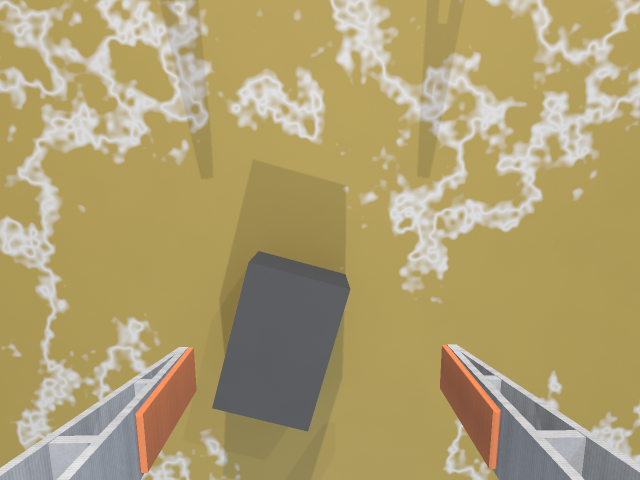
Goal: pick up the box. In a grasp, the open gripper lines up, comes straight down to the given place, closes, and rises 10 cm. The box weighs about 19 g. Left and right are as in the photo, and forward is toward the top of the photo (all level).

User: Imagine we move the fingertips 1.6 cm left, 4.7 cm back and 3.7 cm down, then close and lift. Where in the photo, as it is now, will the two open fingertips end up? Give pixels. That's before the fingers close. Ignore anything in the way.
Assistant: [194, 420] and [378, 418]

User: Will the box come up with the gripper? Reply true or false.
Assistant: false

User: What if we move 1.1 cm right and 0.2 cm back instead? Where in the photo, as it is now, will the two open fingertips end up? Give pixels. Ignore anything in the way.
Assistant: [225, 373] and [469, 371]

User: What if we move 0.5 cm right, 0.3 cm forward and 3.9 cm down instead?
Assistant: [234, 321] and [423, 319]

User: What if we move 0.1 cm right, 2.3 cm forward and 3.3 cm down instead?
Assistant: [220, 284] and [420, 283]

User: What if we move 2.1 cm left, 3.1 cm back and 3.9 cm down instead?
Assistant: [184, 386] and [368, 384]

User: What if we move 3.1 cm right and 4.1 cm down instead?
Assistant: [287, 325] and [473, 323]

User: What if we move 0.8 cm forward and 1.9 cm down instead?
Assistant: [210, 326] and [425, 324]

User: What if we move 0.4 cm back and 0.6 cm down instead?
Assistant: [202, 370] and [435, 368]
